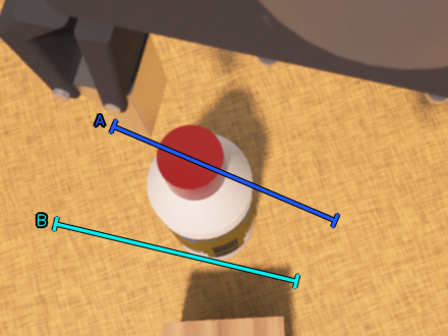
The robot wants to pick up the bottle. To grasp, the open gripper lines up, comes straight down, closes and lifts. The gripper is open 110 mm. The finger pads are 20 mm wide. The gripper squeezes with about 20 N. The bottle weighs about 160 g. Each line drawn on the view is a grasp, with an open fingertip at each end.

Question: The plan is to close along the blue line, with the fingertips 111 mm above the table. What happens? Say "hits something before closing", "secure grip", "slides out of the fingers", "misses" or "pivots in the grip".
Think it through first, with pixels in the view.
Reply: Open fingertips: [113, 126] and [335, 220]
Way in: clear.
The fingers overlap it by 23 mm from their tips.
Width at the pads: 33 mm
Once gripped, the pads press on it about 20° from head-on.
Weight: about 160 g
Center of mass: [206, 200], 5 mm horizontally from the middle of where it's gripped
The pads can hold that.
Answer: secure grip
